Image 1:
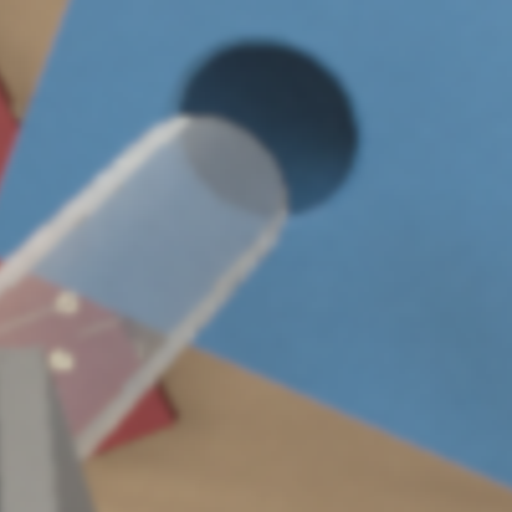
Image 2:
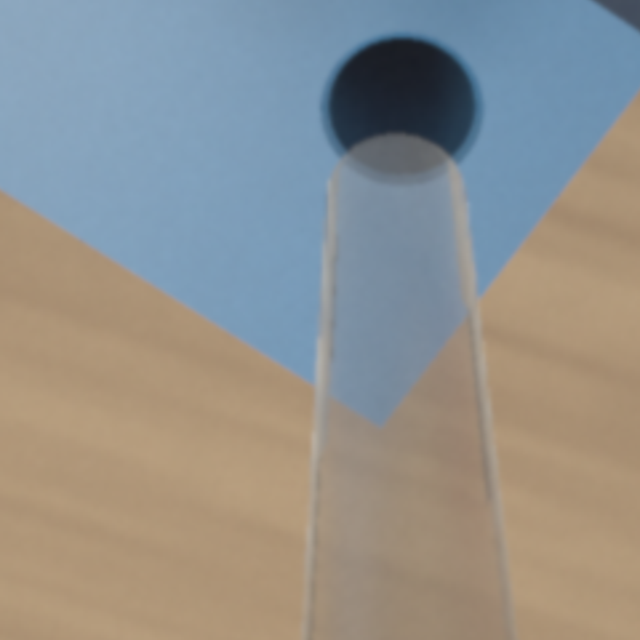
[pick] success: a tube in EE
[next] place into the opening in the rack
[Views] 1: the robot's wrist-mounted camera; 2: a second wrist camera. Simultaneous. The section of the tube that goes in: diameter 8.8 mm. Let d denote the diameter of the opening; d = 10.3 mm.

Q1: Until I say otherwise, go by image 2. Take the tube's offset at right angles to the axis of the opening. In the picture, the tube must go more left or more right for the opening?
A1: More right
